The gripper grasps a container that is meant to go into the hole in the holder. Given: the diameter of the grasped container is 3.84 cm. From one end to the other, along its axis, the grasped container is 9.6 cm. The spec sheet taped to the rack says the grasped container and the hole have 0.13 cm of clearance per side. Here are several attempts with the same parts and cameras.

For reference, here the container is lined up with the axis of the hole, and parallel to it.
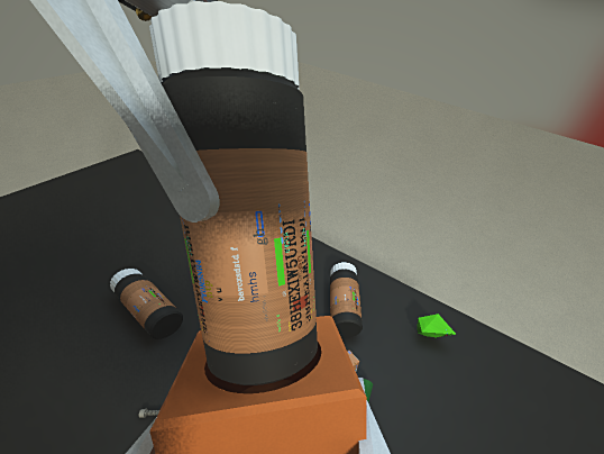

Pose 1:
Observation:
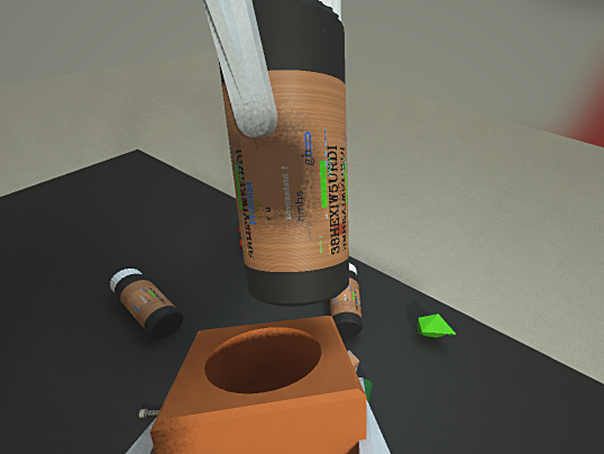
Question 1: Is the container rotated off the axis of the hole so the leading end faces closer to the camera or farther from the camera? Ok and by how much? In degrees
0°
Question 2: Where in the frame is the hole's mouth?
(265, 354)
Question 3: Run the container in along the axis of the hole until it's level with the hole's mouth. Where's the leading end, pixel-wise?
(303, 334)
